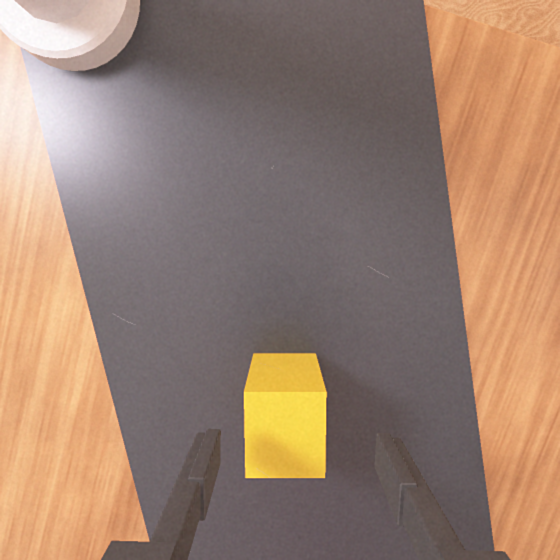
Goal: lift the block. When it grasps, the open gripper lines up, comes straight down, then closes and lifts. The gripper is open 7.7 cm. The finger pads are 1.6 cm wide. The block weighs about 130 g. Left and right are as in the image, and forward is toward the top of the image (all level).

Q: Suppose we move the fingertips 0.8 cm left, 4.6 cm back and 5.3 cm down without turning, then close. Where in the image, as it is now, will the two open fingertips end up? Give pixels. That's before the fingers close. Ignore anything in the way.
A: (224, 464) and (340, 467)

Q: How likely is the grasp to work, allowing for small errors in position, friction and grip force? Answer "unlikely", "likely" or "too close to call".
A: unlikely

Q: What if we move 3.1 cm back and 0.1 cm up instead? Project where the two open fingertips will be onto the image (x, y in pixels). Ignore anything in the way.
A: (221, 503) and (372, 507)

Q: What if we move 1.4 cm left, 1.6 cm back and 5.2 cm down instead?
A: (214, 422) and (332, 425)

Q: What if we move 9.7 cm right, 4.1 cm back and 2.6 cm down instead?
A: (395, 486) and (527, 490)

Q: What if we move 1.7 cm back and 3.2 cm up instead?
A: (208, 528) and (393, 533)
